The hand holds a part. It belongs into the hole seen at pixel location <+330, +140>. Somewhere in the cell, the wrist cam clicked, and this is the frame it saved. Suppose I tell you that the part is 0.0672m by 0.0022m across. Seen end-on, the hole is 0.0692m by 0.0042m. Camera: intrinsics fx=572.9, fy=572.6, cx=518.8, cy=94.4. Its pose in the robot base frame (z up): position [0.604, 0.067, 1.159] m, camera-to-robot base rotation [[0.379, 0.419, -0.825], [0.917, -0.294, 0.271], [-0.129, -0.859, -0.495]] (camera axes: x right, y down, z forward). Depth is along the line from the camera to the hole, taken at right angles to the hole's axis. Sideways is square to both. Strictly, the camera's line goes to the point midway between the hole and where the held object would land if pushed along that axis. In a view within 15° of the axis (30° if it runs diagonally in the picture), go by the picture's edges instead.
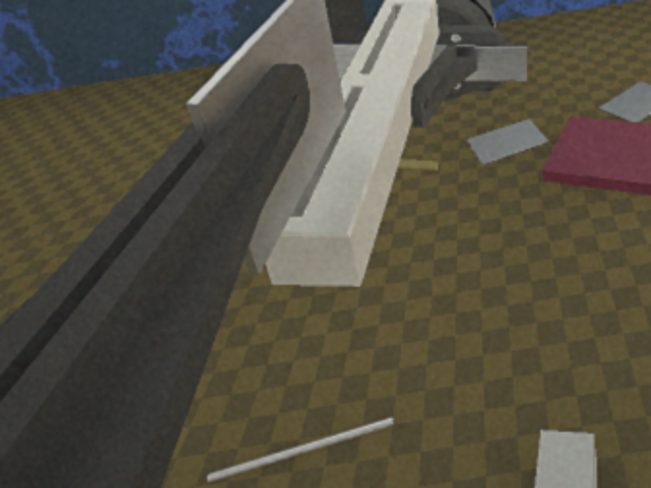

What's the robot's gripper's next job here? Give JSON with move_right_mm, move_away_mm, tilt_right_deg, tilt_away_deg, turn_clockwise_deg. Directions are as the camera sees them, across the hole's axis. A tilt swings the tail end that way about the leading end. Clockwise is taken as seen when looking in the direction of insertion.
{"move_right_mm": 9.2, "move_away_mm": 27.5, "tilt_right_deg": 0, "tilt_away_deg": 0, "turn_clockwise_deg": -1}
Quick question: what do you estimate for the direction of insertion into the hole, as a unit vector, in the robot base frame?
[-0.09, -0.11, -0.99]
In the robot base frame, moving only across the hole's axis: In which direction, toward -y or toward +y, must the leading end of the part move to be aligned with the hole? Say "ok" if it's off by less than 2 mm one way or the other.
+y
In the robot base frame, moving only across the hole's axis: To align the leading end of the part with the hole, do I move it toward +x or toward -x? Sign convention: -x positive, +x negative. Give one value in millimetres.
28
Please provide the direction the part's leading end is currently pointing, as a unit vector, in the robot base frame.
[-0.09, -0.10, -0.99]
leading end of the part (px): (306, 179)
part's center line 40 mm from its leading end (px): (273, 53)
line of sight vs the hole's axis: 55°
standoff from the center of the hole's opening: 8 mm
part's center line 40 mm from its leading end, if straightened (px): (274, 52)
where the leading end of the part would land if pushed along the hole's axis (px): (312, 201)
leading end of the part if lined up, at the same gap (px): (326, 120)
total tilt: 0°
